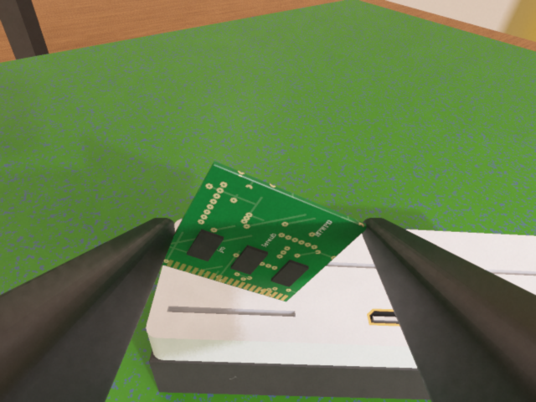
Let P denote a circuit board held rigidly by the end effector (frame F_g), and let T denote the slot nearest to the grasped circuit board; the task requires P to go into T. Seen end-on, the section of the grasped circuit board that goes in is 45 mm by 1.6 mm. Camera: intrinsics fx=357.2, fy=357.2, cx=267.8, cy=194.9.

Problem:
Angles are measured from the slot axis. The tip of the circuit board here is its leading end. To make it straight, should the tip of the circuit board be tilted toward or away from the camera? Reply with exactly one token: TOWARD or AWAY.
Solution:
TOWARD
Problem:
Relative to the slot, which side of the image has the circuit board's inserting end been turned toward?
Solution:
Left
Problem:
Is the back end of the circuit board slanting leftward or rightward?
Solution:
It slants rightward.
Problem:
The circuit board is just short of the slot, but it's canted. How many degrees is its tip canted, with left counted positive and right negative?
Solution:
+24°
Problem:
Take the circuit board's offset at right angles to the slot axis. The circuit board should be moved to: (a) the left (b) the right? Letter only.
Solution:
b
